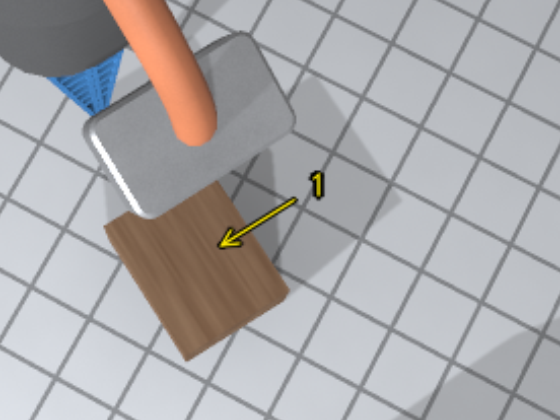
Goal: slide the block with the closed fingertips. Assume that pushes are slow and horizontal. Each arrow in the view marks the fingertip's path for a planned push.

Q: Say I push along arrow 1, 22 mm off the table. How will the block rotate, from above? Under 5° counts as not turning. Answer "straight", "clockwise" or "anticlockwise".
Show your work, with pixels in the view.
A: The push goes from (294, 199) to (221, 245).
In the view, it goes mostly left.
The center of mass is at (196, 264).
The push's line passes through the center of mass.
Pushing left, through the center of mass, slides it with almost no turn.
Answer: straight
